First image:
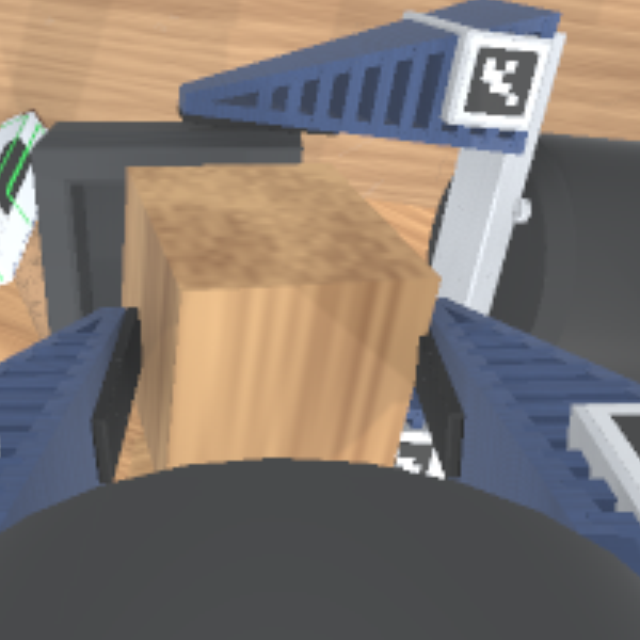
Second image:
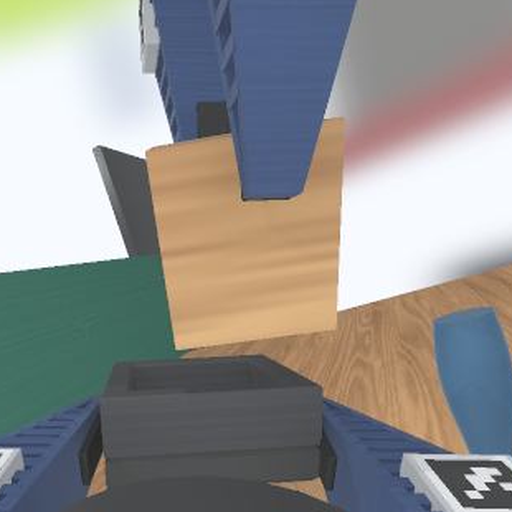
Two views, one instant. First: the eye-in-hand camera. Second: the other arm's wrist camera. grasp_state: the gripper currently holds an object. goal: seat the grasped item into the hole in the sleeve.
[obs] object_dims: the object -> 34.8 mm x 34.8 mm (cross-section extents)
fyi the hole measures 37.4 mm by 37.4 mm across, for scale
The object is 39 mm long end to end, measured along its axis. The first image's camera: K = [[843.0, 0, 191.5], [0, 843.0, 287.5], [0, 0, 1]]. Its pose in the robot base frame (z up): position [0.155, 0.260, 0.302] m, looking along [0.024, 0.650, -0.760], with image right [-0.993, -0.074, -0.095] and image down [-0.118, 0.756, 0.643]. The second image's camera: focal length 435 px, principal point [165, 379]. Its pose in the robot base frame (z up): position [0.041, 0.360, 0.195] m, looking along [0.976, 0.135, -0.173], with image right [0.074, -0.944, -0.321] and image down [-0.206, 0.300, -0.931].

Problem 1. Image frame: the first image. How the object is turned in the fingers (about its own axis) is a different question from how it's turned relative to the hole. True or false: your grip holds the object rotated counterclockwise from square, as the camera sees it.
False
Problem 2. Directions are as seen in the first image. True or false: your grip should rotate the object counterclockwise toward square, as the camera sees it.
True
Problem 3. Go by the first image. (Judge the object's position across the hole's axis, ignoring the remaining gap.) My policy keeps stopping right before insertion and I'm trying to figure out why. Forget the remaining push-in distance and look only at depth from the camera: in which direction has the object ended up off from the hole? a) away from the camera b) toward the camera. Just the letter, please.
b
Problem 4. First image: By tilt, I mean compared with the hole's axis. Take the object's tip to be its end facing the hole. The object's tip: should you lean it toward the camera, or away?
away
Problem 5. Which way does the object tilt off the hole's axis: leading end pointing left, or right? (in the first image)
Left
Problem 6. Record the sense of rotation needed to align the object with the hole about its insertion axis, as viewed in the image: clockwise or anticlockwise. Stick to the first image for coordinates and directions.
anticlockwise
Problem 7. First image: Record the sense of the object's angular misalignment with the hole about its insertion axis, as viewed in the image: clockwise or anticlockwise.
clockwise
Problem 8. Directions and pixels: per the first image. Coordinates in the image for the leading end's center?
[221, 258]
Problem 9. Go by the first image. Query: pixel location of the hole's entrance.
[169, 275]
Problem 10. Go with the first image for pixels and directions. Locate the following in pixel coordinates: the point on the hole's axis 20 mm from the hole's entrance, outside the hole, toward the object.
[158, 320]
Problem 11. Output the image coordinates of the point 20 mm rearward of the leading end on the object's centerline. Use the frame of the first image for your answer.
[255, 319]
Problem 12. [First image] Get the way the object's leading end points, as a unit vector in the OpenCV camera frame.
[-0.23, -0.50, 0.83]
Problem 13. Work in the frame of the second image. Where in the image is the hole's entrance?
[198, 371]
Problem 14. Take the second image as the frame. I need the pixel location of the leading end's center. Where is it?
[243, 311]
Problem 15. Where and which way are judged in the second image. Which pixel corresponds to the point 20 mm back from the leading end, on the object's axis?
[237, 230]
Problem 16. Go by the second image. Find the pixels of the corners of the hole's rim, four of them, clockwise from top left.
[134, 364], [248, 358], [283, 381], [130, 390]
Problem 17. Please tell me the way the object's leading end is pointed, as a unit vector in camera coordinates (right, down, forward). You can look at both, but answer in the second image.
[0.15, 0.86, 0.48]
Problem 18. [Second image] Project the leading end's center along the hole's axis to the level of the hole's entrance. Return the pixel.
[244, 377]
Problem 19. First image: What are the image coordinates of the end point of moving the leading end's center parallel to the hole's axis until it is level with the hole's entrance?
[225, 225]
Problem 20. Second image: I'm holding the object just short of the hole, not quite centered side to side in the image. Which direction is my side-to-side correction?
Leftward.
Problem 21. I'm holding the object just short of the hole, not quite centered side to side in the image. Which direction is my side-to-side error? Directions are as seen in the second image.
Rightward.
